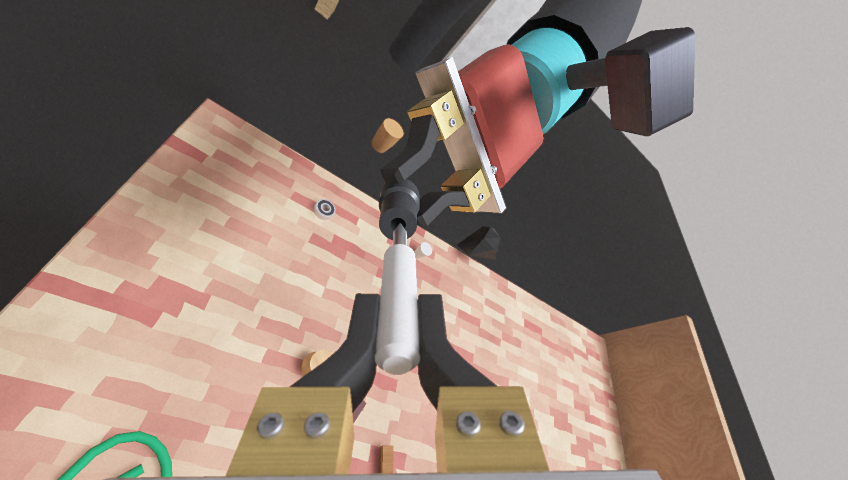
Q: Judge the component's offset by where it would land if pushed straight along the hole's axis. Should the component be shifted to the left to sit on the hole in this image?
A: Yes
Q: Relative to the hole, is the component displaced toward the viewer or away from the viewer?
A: Toward the viewer
